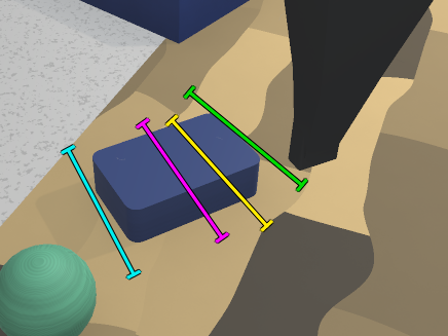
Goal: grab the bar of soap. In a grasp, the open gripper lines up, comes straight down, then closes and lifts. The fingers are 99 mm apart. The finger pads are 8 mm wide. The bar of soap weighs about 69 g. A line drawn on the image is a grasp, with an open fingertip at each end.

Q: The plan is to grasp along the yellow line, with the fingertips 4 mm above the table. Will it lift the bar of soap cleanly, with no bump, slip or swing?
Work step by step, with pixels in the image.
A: Open fingertips: (171, 120) and (266, 225)
Way in: clear.
The fingers overlap it by 19 mm from their tips.
Width at the pads: 49 mm
Once gripped, the pads press on it head-on.
Weight: about 69 g
Center of mass: (175, 173), 25 mm horizontally from the middle of where it's gripped
The pads can hold that.
Answer: Yes
